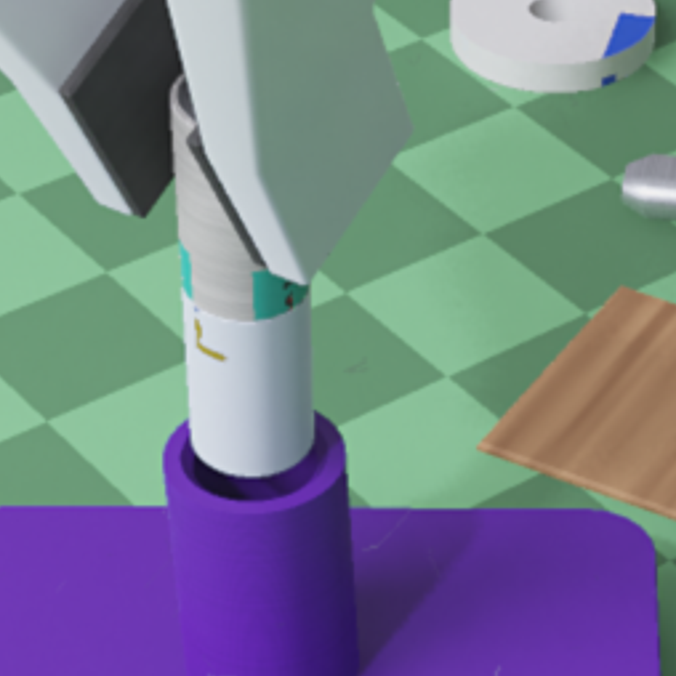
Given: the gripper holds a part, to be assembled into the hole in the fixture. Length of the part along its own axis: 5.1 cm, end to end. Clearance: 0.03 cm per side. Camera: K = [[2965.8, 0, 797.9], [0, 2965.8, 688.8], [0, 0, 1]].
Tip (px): (252, 436)
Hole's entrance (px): (254, 454)
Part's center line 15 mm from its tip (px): (249, 341)
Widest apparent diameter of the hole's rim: 126 px
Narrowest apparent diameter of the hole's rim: 78 px
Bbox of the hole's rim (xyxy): [191, 416, 317, 494]
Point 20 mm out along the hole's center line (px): (242, 319)
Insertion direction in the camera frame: [-0.06, 0.72, 0.69]
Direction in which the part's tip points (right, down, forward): [-0.11, 0.66, 0.74]
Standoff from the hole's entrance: 3 mm
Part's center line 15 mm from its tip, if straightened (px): (243, 334)
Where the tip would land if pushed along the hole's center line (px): (254, 454)
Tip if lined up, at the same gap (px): (253, 436)

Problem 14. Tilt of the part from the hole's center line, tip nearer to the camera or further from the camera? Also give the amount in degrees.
Further, 5°

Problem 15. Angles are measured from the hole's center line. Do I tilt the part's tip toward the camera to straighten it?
Yes.

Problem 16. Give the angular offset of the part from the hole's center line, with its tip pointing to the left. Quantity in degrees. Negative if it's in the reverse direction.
2

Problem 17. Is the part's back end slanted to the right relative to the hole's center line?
Yes
